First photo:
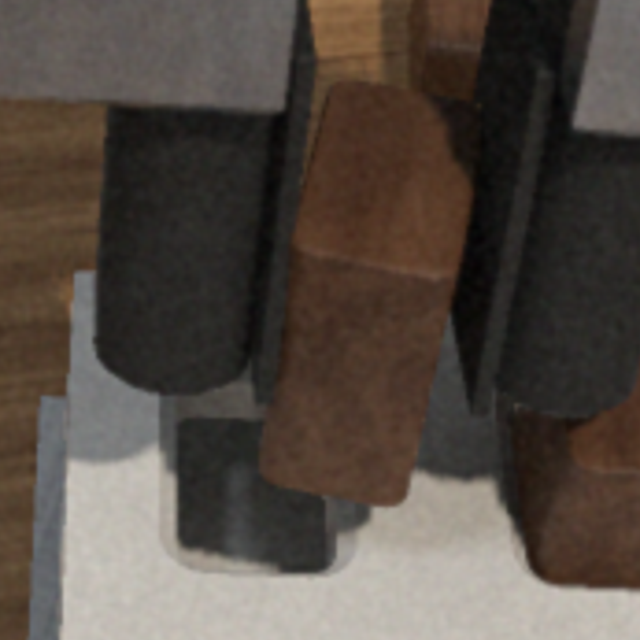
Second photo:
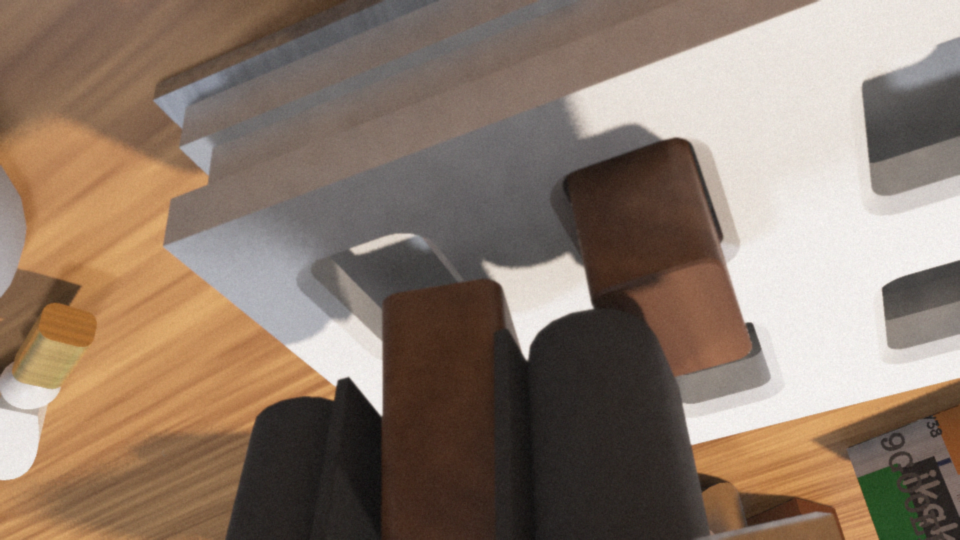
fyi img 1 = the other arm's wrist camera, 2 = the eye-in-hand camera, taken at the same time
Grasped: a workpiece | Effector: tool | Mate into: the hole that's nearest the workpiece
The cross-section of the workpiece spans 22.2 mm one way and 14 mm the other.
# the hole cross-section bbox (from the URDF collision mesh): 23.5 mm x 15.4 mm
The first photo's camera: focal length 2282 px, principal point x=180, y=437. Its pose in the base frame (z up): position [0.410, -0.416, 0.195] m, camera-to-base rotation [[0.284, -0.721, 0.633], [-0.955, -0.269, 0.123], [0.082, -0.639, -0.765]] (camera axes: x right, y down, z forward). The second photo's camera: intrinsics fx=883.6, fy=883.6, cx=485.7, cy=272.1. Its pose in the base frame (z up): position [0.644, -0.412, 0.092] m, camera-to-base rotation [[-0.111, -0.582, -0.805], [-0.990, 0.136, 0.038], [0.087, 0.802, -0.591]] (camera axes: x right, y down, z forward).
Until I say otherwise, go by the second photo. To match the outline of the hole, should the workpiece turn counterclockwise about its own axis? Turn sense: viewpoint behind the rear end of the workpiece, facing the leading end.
yes
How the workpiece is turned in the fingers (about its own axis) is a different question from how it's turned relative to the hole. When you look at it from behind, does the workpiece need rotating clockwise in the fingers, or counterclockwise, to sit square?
counterclockwise
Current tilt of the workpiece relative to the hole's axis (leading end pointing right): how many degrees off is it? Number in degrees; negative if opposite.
1
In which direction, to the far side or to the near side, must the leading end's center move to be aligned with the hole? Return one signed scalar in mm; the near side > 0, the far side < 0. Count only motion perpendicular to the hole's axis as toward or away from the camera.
-4.0
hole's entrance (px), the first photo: x=256, y=463
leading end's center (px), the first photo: x=348, y=409
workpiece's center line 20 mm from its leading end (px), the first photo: x=375, y=261
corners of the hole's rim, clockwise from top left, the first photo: x=176, y=367, x=329, y=375, x=341, y=564, x=176, y=557
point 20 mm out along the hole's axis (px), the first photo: x=279, y=322
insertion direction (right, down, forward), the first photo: [-0.08, 0.64, 0.76]
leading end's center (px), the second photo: x=458, y=334
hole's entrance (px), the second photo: x=401, y=304
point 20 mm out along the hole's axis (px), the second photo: x=406, y=445
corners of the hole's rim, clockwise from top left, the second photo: x=300, y=275, x=413, y=237, x=490, y=330, x=391, y=360
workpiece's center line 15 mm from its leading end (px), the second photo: x=465, y=448
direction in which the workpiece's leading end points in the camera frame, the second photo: [-0.07, -0.81, 0.59]
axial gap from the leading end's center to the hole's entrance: 7.6 mm
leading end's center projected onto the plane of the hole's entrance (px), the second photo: x=454, y=283
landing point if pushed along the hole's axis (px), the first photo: x=337, y=461
